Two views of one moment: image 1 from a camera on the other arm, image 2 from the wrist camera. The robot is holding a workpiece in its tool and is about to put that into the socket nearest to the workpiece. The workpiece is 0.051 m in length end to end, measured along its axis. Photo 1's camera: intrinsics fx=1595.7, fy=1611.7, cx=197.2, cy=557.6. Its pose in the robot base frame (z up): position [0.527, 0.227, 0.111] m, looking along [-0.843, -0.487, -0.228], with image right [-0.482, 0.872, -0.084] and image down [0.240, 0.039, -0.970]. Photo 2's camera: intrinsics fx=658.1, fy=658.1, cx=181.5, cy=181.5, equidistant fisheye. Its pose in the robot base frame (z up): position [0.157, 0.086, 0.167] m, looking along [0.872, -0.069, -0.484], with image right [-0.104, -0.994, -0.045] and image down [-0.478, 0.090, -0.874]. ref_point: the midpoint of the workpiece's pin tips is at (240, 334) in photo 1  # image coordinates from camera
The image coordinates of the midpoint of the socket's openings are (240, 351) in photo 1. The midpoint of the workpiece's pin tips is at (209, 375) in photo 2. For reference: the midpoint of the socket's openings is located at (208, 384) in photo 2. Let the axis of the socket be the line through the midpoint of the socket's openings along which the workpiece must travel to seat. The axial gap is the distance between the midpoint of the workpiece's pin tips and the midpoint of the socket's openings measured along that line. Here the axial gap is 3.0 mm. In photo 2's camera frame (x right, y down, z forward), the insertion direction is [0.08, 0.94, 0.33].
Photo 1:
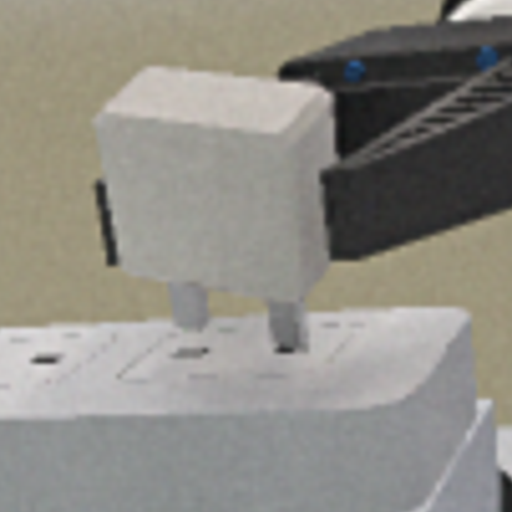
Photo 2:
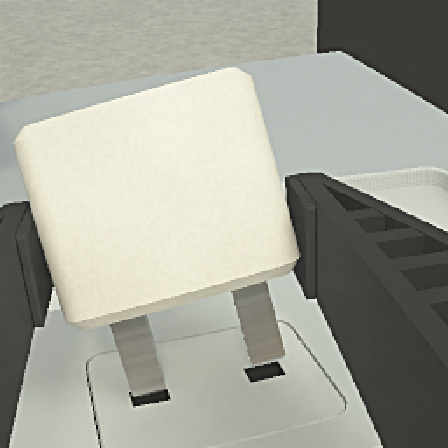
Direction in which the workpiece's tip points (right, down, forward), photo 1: [0.13, 0.74, 0.67]
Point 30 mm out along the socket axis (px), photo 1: (220, 200)
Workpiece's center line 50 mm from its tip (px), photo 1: (211, 103)
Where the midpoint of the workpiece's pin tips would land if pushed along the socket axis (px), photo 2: (210, 388)
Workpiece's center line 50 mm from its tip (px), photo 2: (132, 105)
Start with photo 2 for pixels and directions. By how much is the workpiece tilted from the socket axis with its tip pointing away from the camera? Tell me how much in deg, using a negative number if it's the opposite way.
-16
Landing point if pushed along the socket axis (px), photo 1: (242, 348)
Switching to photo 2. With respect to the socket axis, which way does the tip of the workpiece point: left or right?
Right
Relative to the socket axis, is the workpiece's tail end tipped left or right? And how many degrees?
Left, 11°
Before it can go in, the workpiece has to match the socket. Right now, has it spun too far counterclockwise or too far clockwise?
clockwise
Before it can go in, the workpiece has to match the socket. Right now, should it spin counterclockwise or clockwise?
counterclockwise
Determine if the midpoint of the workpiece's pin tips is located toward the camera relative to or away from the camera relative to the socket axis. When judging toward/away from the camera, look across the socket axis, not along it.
Toward
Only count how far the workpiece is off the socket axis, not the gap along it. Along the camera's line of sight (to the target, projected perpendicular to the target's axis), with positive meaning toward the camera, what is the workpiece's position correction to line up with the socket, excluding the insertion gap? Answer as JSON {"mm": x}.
{"mm": -1.4}
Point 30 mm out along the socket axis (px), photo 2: (196, 237)
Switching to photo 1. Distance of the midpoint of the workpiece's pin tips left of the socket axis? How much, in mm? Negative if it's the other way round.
-0.5
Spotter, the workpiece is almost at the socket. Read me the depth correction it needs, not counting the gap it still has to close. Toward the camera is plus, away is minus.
+1.4 mm
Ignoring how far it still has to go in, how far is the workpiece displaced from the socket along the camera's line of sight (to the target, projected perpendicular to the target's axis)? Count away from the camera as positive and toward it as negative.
+1.4 mm
